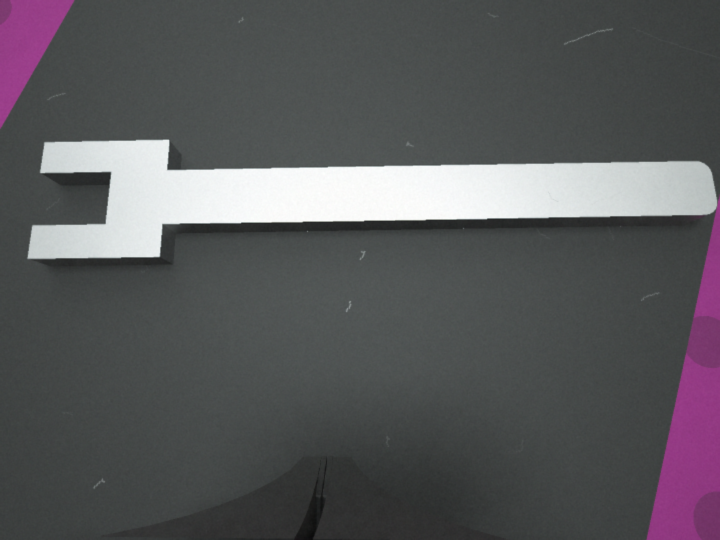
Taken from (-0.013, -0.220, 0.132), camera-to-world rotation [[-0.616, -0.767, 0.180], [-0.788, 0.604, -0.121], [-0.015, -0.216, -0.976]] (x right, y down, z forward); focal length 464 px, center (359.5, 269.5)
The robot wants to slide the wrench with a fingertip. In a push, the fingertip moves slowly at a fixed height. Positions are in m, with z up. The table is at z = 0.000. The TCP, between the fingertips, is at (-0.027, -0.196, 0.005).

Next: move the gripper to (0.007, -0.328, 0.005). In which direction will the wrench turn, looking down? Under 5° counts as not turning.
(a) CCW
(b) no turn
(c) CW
a
